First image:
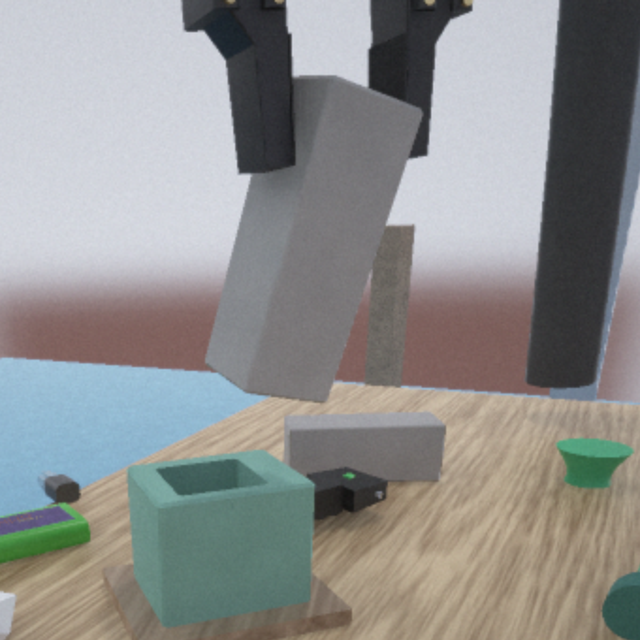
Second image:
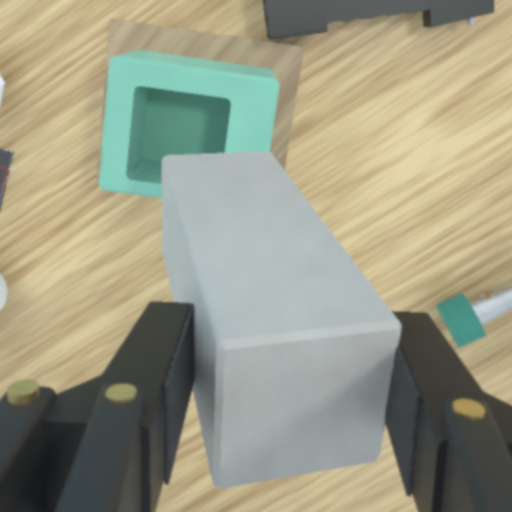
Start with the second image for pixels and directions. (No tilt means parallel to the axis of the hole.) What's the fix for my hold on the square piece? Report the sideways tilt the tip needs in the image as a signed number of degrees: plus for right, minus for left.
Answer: 13°

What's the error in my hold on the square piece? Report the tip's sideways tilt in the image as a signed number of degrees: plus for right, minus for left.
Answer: -13°

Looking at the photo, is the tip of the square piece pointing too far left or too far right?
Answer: It's pointing too far left.

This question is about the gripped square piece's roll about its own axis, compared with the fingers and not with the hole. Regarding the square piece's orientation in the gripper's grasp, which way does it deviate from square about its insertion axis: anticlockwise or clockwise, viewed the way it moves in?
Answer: Clockwise

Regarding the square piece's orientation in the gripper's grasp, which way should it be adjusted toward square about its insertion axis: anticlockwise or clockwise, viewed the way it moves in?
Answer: Anticlockwise

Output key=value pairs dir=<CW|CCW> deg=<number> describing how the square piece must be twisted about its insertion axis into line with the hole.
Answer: dir=CW deg=7

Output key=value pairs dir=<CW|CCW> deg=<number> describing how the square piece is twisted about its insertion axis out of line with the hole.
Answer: dir=CCW deg=7

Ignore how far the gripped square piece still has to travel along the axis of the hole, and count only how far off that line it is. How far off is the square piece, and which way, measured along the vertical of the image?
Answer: 14.1 mm toward the bottom

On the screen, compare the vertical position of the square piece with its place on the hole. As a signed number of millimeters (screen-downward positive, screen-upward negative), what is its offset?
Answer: +14.1 mm

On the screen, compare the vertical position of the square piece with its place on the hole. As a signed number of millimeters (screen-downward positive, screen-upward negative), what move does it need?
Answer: -14.1 mm

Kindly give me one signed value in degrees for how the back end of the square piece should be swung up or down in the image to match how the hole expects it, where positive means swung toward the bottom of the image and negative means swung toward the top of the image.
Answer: -9°

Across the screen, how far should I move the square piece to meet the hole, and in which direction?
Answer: 16.2 mm to the left

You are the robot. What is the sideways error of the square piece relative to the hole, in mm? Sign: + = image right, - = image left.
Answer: +16.2 mm
